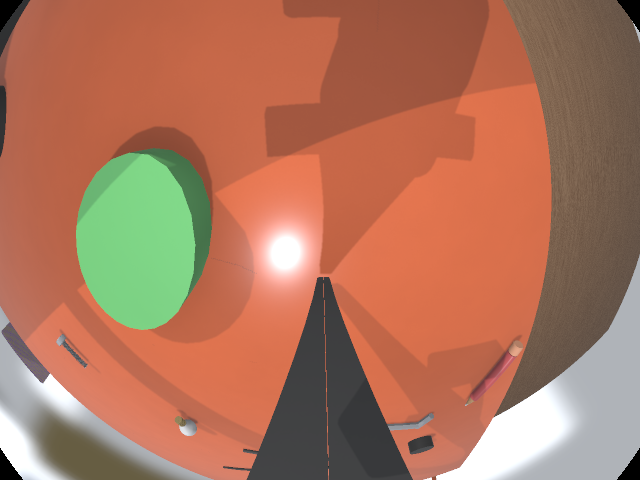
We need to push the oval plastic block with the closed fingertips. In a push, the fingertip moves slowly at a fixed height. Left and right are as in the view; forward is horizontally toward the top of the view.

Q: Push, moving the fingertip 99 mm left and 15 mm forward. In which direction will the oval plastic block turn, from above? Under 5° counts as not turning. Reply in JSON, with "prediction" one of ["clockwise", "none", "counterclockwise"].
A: {"prediction": "none"}
